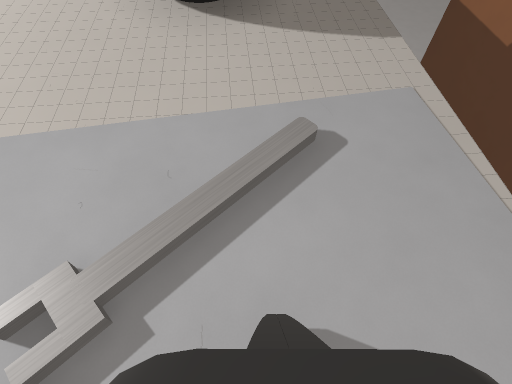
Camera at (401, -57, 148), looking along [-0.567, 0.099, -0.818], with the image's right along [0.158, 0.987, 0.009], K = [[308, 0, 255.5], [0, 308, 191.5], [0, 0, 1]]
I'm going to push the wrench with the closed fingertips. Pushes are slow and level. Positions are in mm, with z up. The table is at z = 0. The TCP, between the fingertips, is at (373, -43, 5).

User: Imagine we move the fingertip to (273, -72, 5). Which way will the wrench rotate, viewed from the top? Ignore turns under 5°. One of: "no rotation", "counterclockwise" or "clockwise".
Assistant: counterclockwise

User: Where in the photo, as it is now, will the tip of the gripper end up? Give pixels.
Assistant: (196, 159)

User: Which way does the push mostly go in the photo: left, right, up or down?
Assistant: up

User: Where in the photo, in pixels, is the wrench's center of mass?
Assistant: (179, 223)

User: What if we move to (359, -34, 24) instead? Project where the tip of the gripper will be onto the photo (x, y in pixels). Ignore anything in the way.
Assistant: (292, 275)
